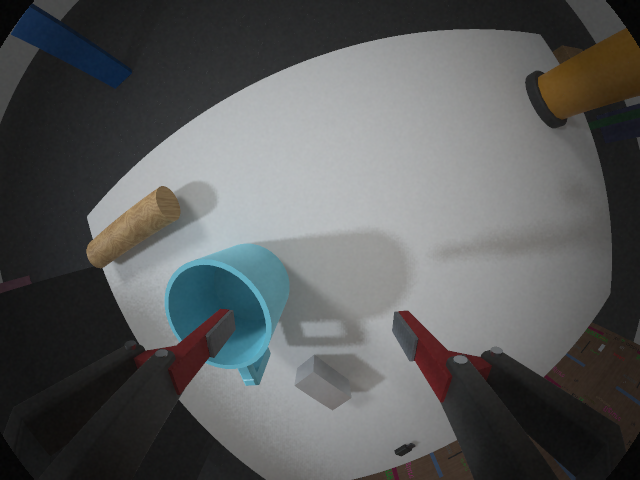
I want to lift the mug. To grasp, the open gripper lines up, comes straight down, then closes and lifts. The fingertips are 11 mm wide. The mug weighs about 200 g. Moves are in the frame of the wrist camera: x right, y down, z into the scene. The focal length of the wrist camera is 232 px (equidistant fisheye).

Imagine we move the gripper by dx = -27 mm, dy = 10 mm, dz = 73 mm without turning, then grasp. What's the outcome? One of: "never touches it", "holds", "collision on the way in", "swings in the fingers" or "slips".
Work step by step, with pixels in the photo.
Open fingertips: (235, 299) and (329, 302)
Their height above the table: 38 mm
Way in: clear.
The fingers overlap it by 44 mm from their tips.
Width at the pads: 4 mm
Once gripped, the pads press on it about 10° from head-on.
Weight: about 200 g
Center of mass: (239, 302), 37 mm horizontally from the middle of where it's gripped
The pads can hold that.
Answer: holds
